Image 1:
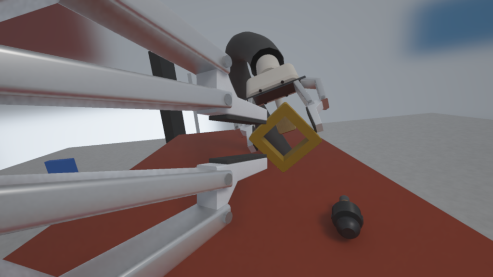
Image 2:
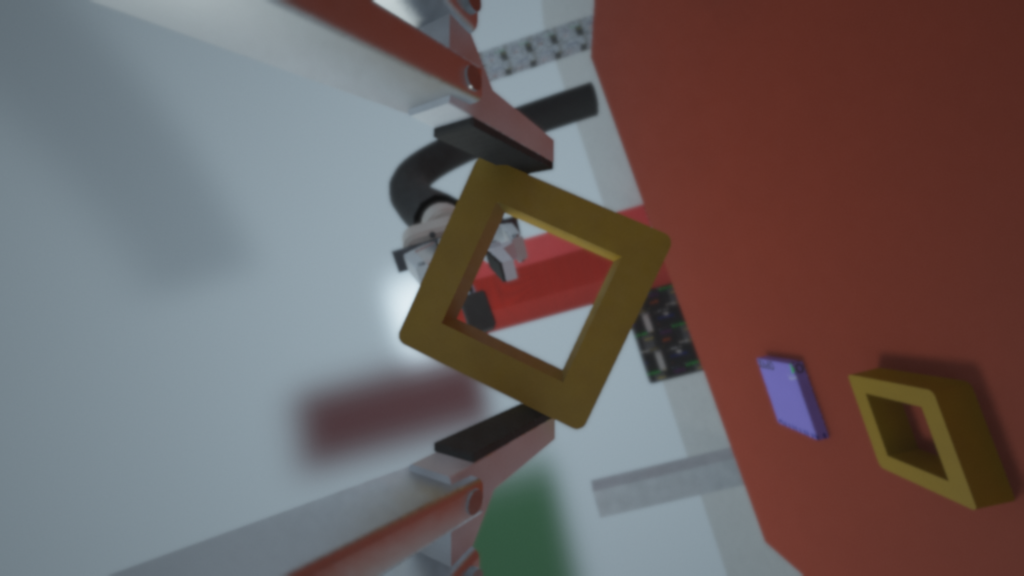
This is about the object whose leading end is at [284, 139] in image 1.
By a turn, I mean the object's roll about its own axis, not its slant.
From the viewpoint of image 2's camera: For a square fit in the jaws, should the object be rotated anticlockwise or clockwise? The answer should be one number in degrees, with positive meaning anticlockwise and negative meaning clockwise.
25

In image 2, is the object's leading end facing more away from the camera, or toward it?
Away

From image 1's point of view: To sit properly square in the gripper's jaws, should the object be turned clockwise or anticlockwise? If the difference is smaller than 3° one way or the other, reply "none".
Clockwise

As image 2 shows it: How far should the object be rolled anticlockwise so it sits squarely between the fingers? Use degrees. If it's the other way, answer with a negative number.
25

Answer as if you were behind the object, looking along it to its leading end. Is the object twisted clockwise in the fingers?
Yes
